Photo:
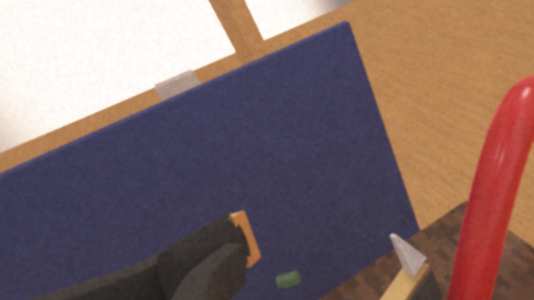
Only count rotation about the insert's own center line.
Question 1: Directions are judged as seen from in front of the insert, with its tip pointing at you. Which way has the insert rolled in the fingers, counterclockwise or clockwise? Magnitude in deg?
Clockwise, 16°
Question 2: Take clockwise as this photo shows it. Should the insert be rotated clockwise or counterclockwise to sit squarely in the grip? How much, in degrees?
Clockwise, 16°
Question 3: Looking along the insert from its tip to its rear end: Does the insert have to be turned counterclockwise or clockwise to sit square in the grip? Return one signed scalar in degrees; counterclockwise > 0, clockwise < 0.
16
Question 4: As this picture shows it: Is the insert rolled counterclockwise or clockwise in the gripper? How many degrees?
Counterclockwise, 16°
